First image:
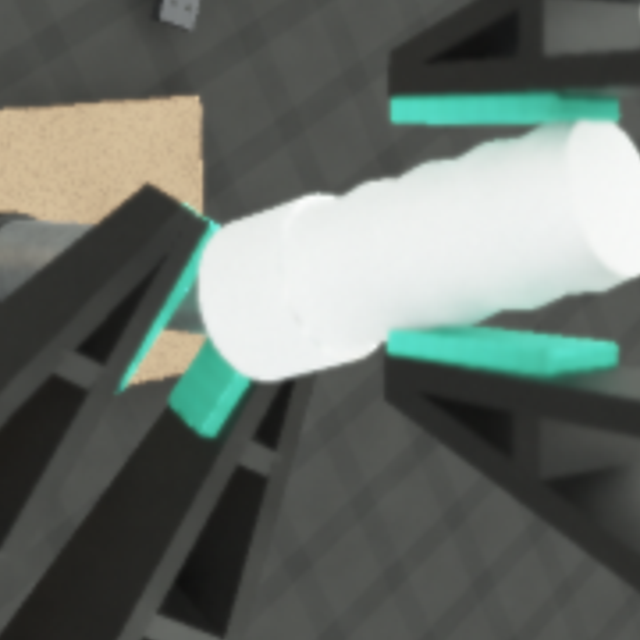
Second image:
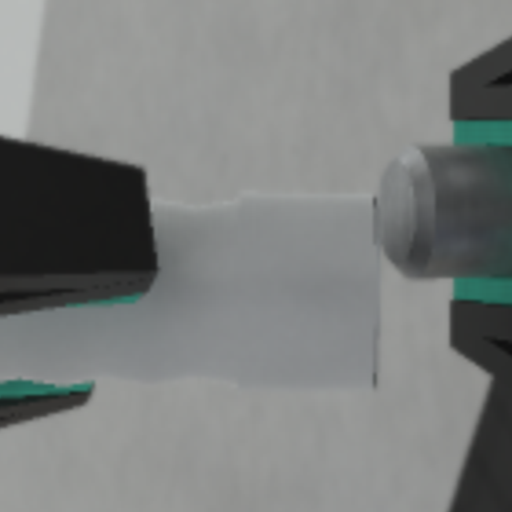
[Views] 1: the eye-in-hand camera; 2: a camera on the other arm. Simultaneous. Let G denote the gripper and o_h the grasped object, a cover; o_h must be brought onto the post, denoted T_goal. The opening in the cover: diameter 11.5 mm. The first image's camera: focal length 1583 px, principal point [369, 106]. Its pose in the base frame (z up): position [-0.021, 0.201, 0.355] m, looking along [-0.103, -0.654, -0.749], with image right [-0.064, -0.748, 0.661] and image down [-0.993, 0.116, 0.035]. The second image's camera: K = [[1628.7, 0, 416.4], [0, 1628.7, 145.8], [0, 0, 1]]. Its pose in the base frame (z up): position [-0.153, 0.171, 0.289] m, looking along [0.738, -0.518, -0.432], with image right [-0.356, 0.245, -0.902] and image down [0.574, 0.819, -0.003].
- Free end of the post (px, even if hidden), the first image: [290, 292]
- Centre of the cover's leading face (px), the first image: [255, 300]
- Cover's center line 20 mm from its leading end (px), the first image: [421, 251]
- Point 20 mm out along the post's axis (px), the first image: [435, 308]
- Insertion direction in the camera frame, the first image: [-0.68, 0.02, 0.73]
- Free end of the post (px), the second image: [395, 212]
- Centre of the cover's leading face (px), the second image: [374, 292]
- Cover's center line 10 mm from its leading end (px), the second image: [243, 291]
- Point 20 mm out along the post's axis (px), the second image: [144, 216]
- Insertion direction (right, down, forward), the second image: [0.93, 0.00, 0.38]
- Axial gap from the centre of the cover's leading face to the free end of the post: 3 mm
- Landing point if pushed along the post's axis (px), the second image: [410, 290]
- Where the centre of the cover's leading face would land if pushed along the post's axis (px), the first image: [235, 298]
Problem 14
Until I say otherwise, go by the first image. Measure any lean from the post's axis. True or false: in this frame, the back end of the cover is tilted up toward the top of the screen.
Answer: True
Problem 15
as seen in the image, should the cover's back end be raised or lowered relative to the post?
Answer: it should be lowered.
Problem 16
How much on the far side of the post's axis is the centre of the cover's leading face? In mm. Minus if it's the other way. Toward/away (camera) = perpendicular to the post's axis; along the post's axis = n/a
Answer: -7
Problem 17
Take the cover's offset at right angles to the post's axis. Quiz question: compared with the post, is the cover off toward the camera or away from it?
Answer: Toward it
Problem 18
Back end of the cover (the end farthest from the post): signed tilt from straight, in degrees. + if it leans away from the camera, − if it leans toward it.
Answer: 6°
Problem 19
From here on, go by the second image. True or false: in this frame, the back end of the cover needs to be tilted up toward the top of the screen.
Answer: False
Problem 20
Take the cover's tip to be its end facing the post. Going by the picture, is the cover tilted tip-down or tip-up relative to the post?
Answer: tip-down
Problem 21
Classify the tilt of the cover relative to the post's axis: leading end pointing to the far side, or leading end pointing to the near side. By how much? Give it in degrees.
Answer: Near side, 18 degrees
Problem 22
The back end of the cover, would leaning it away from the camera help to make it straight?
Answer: No
